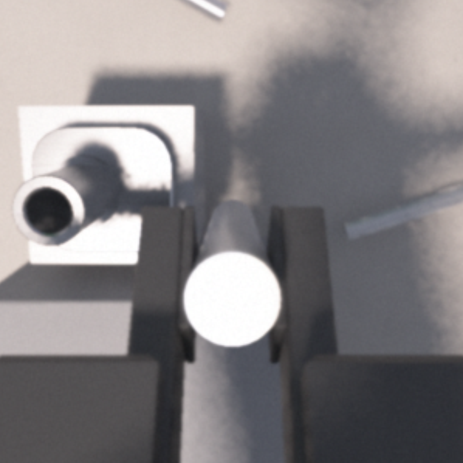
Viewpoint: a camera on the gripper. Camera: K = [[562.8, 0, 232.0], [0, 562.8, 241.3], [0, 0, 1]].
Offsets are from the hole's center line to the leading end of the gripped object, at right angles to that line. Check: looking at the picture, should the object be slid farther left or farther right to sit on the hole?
Farther left

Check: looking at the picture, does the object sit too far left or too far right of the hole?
Too far right

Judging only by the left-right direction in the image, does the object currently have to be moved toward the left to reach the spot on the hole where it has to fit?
Yes

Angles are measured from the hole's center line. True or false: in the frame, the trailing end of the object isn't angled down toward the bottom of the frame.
True

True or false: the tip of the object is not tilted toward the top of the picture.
True
